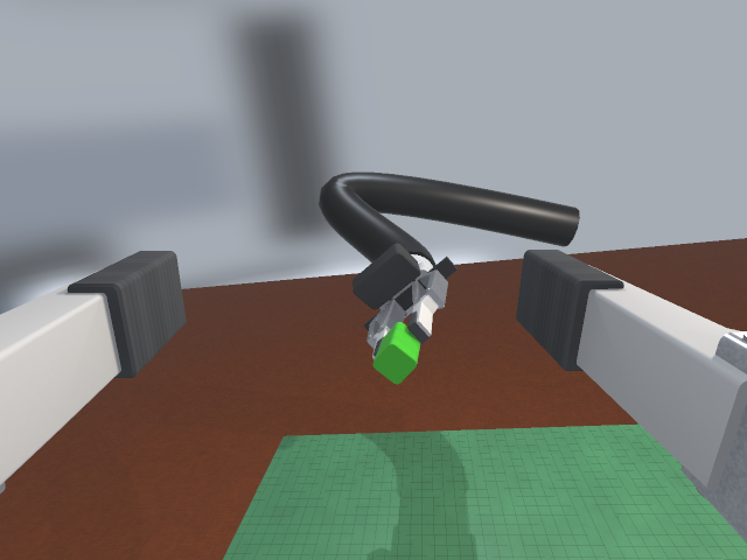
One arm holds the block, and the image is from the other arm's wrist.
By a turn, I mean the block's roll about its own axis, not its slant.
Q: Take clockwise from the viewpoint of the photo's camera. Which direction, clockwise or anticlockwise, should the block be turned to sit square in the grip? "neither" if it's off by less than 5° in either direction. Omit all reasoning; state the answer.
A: clockwise

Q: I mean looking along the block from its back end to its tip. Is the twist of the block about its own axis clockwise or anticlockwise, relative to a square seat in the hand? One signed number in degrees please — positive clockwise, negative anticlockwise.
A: 10
